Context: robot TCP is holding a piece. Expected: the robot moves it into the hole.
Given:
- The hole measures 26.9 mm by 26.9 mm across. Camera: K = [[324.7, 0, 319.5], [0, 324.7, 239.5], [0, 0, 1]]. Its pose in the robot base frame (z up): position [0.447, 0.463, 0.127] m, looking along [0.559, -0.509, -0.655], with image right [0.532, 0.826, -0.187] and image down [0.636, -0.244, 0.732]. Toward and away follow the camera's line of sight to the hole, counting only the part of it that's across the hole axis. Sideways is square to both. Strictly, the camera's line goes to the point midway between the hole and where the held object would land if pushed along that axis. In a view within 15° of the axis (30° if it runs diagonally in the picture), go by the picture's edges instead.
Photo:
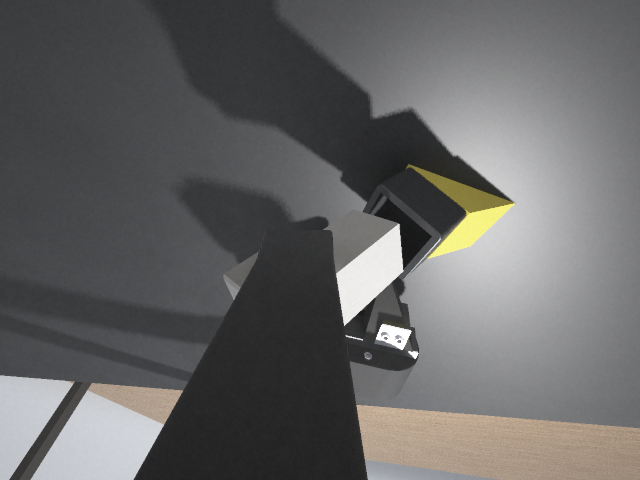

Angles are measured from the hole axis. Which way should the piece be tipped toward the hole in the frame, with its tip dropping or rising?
dropping
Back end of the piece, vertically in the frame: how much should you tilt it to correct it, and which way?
2°, up
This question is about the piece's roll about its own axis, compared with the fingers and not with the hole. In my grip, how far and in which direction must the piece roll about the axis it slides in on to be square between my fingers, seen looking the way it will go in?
9° clockwise
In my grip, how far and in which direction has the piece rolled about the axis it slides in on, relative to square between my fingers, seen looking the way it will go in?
9° counterclockwise
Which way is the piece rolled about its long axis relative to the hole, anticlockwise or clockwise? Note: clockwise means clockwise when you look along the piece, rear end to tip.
anticlockwise
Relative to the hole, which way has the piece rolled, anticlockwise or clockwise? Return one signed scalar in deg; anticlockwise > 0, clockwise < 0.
+32
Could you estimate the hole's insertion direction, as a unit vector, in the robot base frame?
[0.42, 0.37, -0.83]
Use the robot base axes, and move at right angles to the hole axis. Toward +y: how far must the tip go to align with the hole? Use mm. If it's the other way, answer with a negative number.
+1.6
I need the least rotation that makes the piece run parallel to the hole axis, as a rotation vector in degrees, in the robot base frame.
[-5, -4, -4]
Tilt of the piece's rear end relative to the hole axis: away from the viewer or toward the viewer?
away
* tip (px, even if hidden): [379, 238]
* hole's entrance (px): [391, 234]
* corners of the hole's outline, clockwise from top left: [380, 192], [432, 236], [400, 273], [357, 233]
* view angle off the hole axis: 43 degrees
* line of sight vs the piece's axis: 53 degrees
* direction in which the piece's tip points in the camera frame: [0.72, -0.50, 0.48]
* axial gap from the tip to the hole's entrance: 5.9 mm
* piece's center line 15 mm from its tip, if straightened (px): [357, 254]
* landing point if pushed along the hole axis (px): [387, 232]
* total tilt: 8 degrees
